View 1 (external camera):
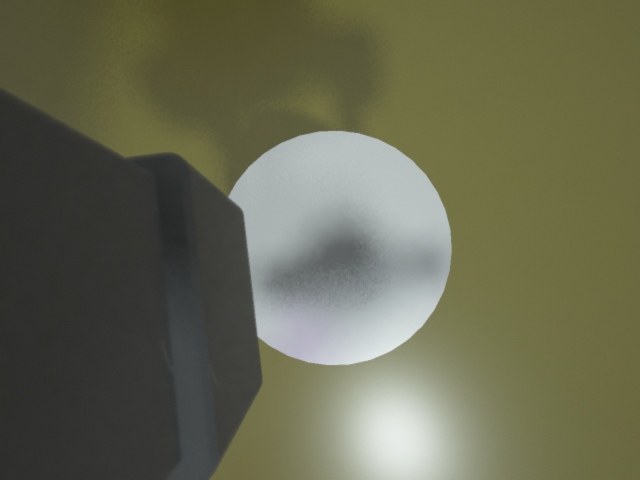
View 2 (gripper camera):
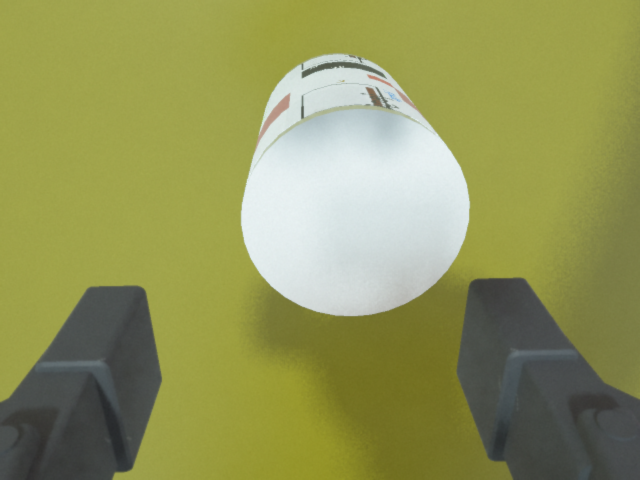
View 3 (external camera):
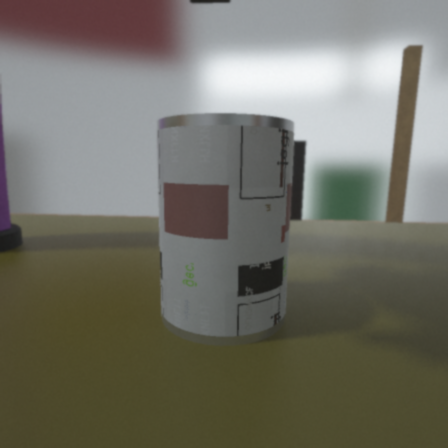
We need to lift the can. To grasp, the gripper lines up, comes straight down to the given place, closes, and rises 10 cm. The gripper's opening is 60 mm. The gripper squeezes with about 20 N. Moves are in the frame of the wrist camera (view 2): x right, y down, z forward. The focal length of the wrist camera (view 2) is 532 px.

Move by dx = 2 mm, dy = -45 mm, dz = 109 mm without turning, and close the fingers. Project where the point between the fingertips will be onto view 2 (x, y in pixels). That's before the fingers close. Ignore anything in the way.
(319, 172)

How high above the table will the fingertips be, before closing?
64 mm

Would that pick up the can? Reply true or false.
false

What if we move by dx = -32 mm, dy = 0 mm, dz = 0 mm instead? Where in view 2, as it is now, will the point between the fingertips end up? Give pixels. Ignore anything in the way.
(147, 332)

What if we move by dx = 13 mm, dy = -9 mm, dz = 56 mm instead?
(355, 271)

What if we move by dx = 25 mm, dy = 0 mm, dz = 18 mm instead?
(420, 319)

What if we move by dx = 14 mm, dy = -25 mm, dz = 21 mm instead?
(371, 212)

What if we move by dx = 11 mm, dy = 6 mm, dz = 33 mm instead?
(355, 332)

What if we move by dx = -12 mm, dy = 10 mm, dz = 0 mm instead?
(246, 386)

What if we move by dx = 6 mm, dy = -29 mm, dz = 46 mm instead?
(332, 202)
